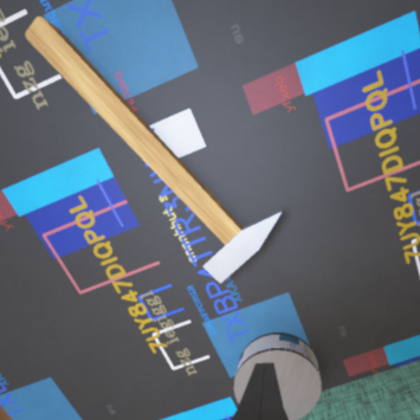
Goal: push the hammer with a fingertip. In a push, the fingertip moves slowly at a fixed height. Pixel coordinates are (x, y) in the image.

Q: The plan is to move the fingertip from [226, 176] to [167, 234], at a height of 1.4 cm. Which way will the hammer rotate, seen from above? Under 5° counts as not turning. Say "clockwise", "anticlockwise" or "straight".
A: anticlockwise
